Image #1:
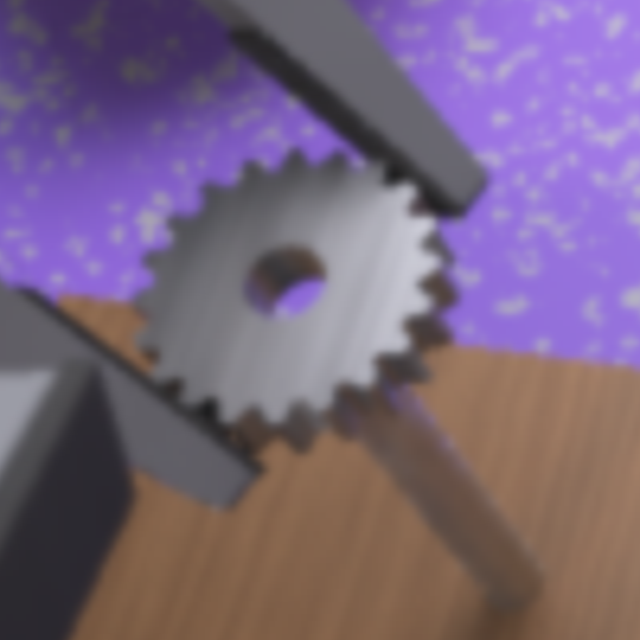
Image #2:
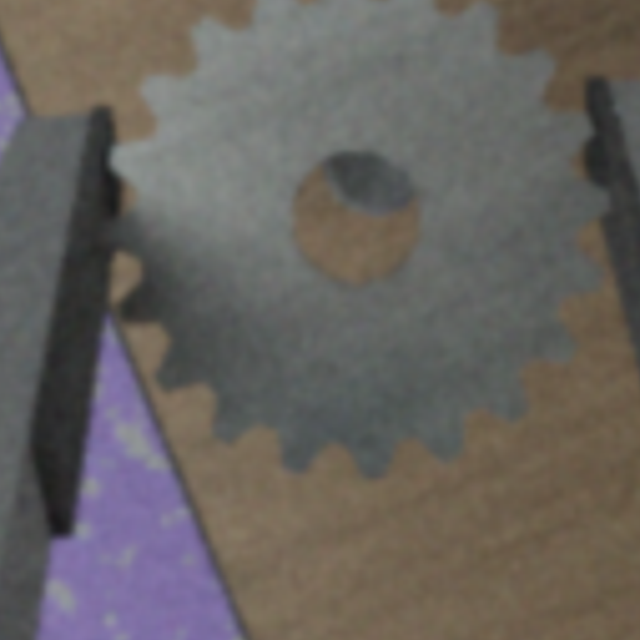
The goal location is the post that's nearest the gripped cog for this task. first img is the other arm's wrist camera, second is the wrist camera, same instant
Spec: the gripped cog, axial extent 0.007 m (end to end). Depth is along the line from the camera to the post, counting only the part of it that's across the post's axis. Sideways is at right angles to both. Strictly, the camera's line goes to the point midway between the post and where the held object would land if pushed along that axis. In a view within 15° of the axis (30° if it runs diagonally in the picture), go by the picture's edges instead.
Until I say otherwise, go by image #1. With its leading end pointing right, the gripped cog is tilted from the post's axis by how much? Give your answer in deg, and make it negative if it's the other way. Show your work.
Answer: Leading end at (311, 315)
10 mm back along its center line: (273, 265)
If it were straight, that would be at (273, 265)
The difference has a component of 0.0 px left
At about 12.03 px/mm, that's 0.0 / 12.03 = 0.0 mm
Its top leans asin(0.0 / 10) = 0° that way
=> 0
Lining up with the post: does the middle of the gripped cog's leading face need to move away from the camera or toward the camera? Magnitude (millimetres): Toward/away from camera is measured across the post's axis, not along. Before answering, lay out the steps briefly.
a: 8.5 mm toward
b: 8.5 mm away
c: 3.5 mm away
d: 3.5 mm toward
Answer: Leading end at (311, 315), post at (351, 371)
Gap along the axis ≈ 6.0 mm
Pushed straight on, it lands at (333, 344)
Its miss has a component of 32.2 px away from the camera
Scale that way ≈ 9.2 px/mm
Offset = 32.2 / 9.2 = 3.5 mm
=> d
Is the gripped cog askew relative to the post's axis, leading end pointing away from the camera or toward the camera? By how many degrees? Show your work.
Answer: Leading end at (311, 315)
10 mm back along its center line: (273, 265)
If it were straight, that would be at (273, 265)
The difference has a component of 0.0 px toward the camera
At about 9.52 px/mm, that's 0.0 / 9.52 = 0.0 mm
Its top leans asin(0.0 / 10) = 0° that way
=> 0°
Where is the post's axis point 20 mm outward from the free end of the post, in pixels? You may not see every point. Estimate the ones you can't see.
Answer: (275, 273)
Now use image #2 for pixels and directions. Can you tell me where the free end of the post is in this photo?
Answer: (376, 160)
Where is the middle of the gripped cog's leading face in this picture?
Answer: (357, 215)
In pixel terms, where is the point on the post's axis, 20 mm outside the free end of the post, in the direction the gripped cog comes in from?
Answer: (381, 153)
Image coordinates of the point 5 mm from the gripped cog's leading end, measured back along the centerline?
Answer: (357, 217)
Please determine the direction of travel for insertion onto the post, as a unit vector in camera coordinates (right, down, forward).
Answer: [-0.03, 0.14, 0.99]
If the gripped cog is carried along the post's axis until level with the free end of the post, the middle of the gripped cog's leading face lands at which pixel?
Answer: (357, 214)
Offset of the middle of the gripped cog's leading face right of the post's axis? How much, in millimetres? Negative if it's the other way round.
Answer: -1.2
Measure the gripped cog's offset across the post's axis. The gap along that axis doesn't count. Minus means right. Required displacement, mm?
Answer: -1.2 mm
